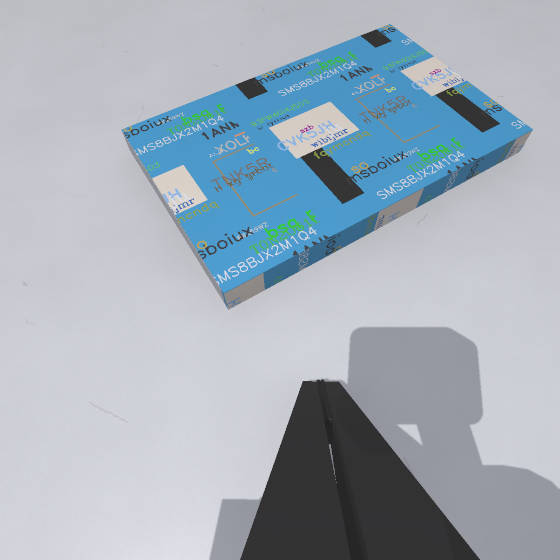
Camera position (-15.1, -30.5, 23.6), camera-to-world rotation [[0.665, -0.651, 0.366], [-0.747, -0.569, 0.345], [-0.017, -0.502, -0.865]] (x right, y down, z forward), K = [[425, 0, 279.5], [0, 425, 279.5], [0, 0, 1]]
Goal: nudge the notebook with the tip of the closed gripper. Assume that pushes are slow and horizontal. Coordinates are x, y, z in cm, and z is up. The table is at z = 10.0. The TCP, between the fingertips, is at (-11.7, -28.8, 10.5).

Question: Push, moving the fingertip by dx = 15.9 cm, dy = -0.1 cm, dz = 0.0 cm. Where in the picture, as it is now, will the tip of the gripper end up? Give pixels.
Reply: (547, 124)

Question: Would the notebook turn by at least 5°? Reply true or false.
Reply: false

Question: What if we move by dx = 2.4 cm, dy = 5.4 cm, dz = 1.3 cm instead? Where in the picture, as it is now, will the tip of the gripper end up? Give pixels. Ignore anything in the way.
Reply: (245, 225)
